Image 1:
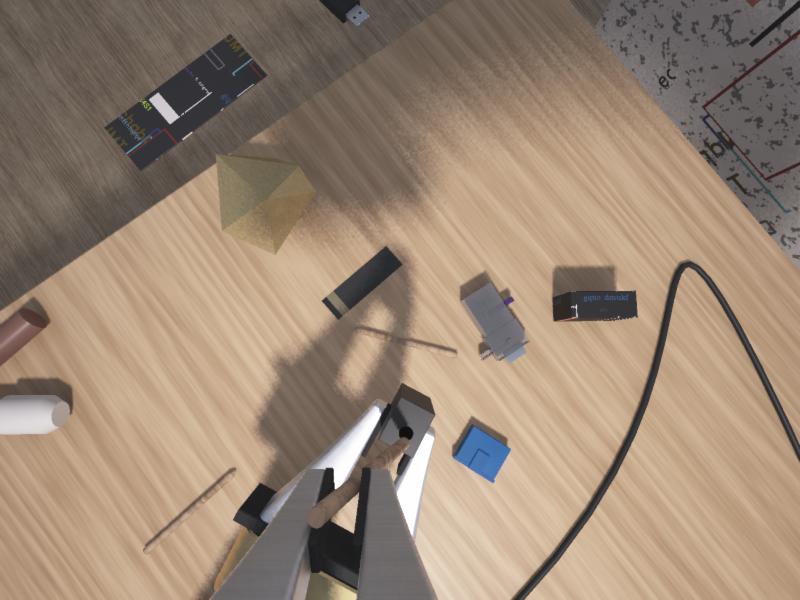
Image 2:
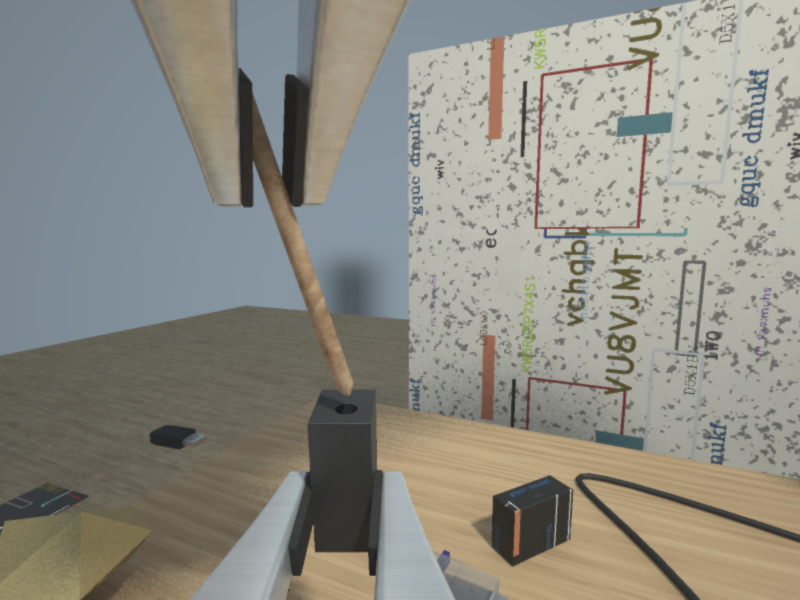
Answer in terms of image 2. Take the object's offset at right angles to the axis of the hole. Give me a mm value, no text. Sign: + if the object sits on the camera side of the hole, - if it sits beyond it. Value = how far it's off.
1.5
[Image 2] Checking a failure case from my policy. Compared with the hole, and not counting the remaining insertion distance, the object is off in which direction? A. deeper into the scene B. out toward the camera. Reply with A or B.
B
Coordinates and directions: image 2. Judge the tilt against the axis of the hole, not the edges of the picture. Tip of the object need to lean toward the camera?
Yes
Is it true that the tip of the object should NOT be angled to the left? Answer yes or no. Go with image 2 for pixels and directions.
no
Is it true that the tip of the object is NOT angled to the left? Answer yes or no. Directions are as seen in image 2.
yes
